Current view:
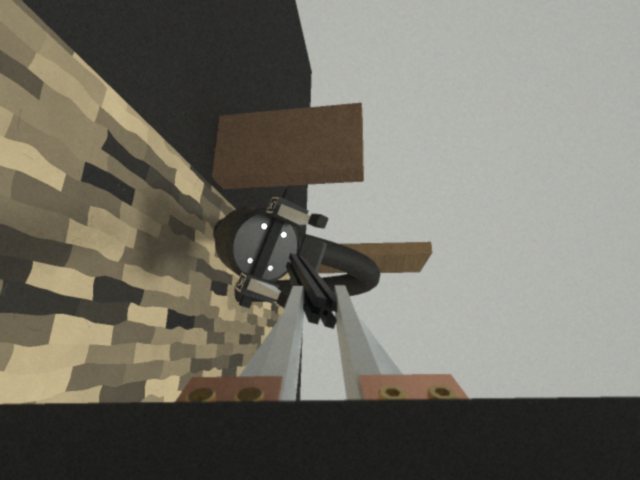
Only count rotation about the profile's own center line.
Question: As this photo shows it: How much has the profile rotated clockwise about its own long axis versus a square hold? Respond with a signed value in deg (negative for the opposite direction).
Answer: 20

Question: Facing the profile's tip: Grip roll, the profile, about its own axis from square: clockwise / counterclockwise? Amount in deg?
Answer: 20° counterclockwise

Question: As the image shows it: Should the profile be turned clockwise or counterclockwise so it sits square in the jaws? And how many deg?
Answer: 20° counterclockwise
